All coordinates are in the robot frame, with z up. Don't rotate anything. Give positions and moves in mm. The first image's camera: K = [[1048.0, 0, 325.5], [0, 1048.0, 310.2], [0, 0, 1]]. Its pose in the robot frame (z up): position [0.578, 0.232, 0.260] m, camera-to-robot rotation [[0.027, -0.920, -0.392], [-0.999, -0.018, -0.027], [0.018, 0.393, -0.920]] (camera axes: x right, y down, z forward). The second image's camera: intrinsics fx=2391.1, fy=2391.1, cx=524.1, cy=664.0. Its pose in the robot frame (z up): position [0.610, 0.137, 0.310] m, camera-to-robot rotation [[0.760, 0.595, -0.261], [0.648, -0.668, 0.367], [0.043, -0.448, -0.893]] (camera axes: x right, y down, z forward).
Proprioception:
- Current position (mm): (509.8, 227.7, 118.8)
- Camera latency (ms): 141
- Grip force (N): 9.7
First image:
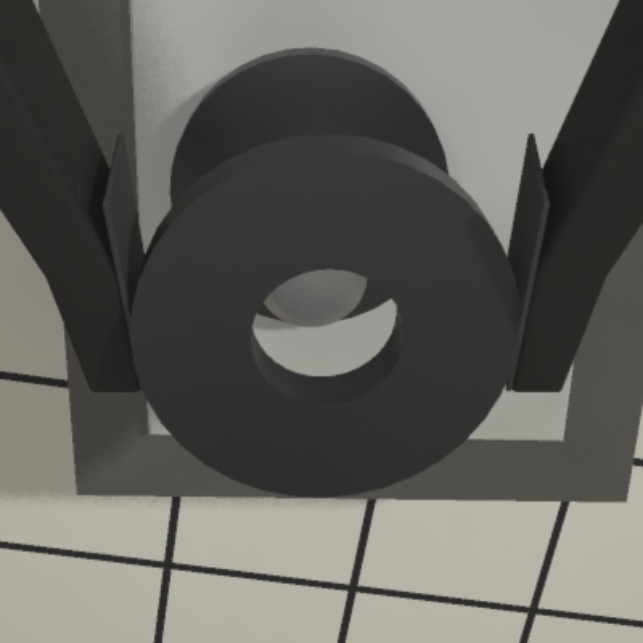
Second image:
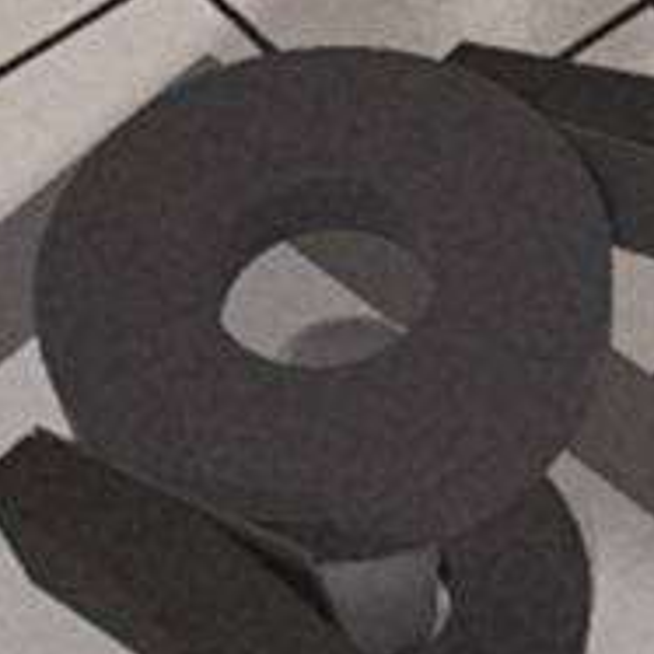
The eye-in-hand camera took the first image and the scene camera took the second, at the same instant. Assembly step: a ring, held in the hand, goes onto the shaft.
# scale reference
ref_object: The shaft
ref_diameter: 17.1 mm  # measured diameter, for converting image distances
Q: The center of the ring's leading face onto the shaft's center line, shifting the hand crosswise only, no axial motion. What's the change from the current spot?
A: (0.9, 1.8, 0.0)
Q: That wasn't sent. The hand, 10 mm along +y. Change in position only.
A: (0.0, 10.0, 0.0)
